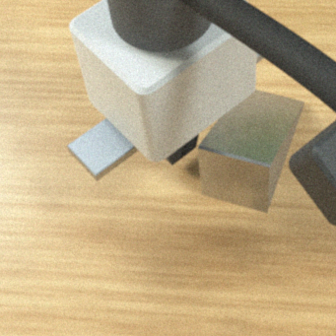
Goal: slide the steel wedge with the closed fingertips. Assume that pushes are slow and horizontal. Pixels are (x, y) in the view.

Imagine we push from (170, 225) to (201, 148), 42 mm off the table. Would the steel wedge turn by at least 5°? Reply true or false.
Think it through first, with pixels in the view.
In the view, it goes mostly up.
The center of mass is at (248, 148). Projected to the push's height, it's at (249, 123).
The push's line passes left of the center of mass.
Pushing up, left of the center of mass, turns it clockwise.
Answer: true
